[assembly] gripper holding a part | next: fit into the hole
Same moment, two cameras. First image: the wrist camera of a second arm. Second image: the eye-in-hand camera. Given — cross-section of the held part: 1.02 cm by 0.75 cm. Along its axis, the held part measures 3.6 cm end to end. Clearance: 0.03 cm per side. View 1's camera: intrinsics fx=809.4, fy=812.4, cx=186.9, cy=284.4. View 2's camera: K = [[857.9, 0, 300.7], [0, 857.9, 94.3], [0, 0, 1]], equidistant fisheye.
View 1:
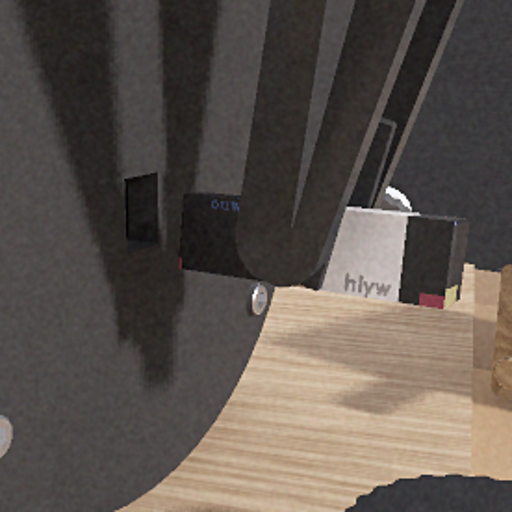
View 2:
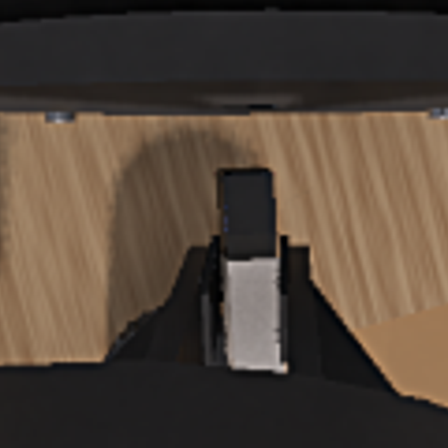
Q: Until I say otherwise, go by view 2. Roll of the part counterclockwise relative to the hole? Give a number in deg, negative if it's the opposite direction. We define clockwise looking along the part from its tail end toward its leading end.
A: -7
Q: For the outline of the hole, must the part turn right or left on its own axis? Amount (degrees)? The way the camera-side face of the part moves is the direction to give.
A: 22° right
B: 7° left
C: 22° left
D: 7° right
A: B
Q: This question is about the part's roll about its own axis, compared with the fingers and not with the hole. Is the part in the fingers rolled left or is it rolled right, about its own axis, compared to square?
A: Right
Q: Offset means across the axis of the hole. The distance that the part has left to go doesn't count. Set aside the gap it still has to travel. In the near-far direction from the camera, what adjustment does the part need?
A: Move it nearer the camera.
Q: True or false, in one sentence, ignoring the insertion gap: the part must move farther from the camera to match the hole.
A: False, it must not move farther from the camera.
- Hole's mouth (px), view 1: (142, 212)
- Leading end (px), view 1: (193, 229)
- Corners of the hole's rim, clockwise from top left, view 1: (124, 178), (157, 172), (158, 243), (127, 254)
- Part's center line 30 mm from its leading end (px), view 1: (407, 256)
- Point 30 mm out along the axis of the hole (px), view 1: (335, 232)
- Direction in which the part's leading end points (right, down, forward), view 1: [-0.87, -0.14, 0.48]
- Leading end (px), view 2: (243, 169)
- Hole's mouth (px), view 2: (249, 106)
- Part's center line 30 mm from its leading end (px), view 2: (255, 361)
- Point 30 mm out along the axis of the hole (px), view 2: (252, 306)
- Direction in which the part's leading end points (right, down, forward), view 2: [-0.05, -1.00, 0.02]
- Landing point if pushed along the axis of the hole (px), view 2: (242, 107)
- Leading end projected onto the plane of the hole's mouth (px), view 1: (138, 223)
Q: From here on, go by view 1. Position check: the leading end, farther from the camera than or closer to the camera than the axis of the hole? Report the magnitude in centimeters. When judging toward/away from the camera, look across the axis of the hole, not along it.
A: Closer, 0.07 cm
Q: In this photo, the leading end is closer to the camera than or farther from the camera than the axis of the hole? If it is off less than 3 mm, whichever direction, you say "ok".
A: ok
